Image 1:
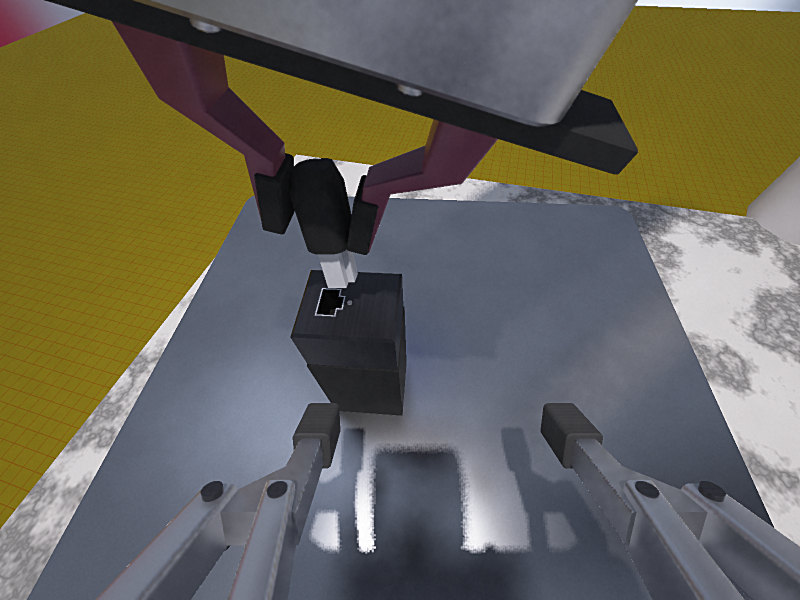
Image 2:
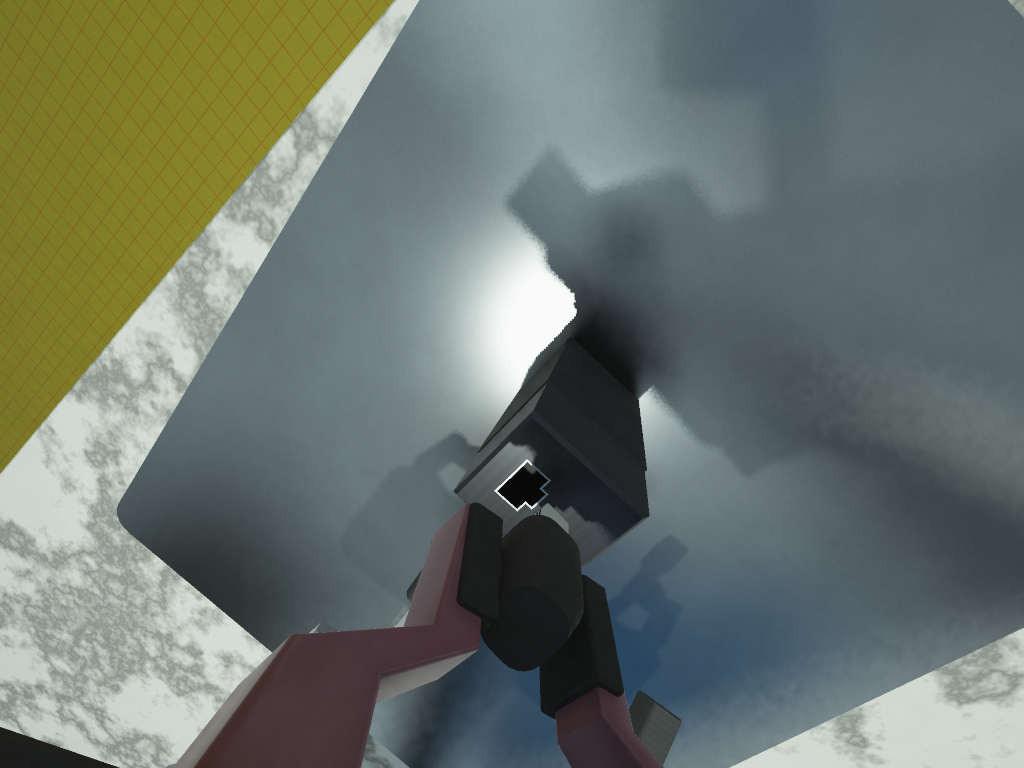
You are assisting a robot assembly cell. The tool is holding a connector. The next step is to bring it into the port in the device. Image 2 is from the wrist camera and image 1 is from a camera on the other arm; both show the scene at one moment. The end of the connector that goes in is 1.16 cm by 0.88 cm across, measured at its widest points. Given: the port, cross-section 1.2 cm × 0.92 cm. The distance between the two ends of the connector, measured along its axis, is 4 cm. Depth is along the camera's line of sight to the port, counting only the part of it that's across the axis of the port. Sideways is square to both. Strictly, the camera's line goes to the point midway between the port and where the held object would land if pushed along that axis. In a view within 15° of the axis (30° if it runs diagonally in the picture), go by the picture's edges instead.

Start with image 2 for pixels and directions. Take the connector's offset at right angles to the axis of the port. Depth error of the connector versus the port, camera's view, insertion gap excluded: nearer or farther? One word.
farther
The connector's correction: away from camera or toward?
Toward the camera.
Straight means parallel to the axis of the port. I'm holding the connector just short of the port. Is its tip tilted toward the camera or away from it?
Away from the camera.
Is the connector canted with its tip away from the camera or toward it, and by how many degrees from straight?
Tip away from the camera, 15°
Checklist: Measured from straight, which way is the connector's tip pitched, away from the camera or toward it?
The tip is pitched 15° away from the camera.
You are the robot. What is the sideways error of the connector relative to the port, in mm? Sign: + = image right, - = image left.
+7.4 mm
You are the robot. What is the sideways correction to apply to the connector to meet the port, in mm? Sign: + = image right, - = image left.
-7.4 mm
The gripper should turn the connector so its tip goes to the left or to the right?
So the tip goes to the right.
